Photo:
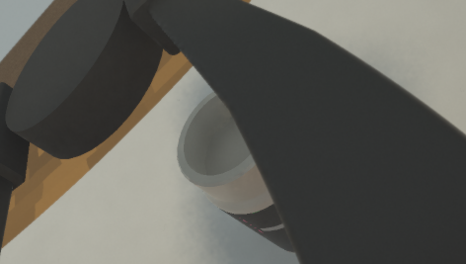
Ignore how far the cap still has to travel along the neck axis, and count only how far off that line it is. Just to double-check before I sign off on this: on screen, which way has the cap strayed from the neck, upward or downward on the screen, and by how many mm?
Downward, 11.4 mm
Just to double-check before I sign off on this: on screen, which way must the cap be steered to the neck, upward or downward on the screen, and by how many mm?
Upward, 11.4 mm
